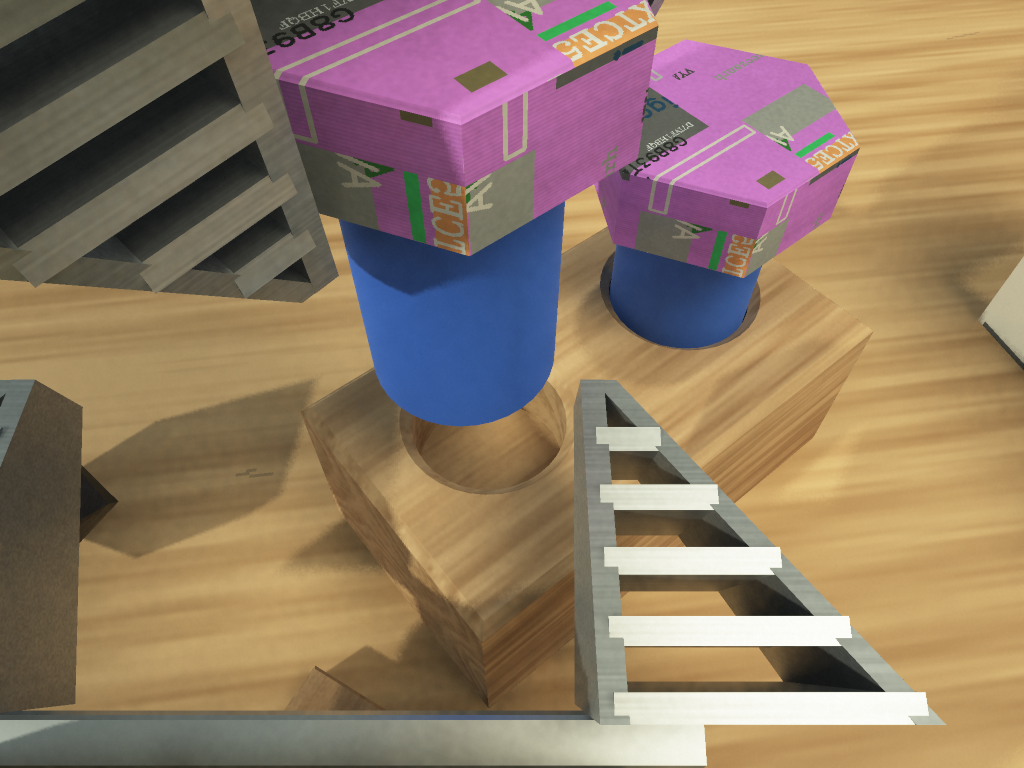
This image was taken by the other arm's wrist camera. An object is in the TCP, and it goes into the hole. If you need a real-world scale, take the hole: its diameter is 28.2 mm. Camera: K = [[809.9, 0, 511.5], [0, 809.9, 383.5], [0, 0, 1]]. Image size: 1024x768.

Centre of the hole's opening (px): [488, 414]
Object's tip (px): [464, 349]
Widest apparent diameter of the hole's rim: 156 px
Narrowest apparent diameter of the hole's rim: 130 px
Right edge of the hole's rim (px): [566, 409]
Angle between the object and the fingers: 9.3°
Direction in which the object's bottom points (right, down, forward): [0.00, 0.57, 0.82]
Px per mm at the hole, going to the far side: 4.6
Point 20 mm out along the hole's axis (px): [485, 346]
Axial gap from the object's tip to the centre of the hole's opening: 24.3 mm
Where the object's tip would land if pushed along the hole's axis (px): [471, 433]
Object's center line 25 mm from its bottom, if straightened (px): [454, 228]
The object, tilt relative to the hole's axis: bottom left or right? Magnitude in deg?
0.0°
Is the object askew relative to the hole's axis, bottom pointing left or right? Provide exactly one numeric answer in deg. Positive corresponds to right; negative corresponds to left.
0.0
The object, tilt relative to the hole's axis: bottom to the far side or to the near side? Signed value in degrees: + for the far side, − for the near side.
+0.9
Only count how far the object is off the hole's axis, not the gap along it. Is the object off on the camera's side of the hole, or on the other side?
the camera's side
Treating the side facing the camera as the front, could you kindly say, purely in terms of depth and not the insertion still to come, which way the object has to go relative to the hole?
Toward the back
